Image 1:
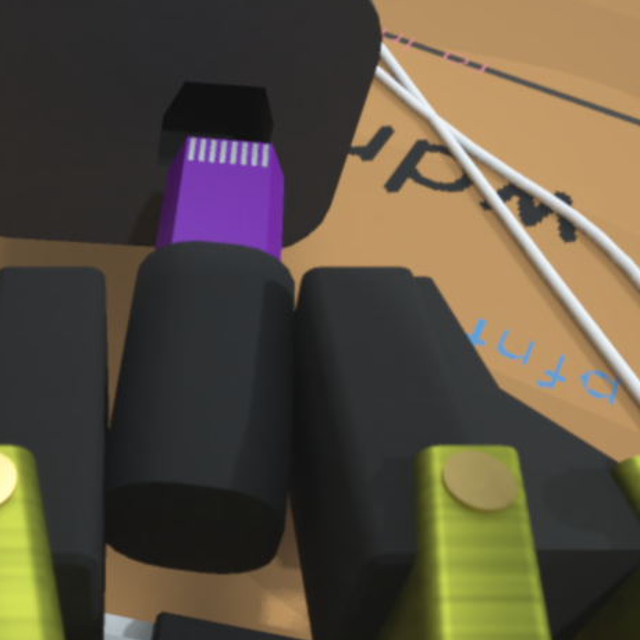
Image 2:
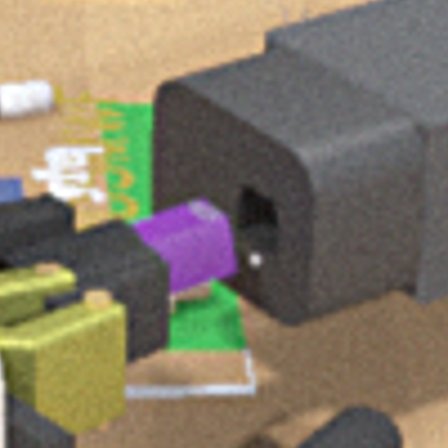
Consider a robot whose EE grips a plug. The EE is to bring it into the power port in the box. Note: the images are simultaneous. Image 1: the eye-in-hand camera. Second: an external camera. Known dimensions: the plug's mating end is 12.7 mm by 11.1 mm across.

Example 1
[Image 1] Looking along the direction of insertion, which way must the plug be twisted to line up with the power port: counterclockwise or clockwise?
clockwise
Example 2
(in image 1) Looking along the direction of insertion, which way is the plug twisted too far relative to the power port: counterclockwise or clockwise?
counterclockwise
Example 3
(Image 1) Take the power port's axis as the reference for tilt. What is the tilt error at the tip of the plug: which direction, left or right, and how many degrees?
Right, 9°
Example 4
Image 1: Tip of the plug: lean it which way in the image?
Left
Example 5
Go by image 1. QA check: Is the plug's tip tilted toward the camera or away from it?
The tip is tilted 3° toward the camera.
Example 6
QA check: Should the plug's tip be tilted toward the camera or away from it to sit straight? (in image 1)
The tip should be tilted 3° away from the camera.
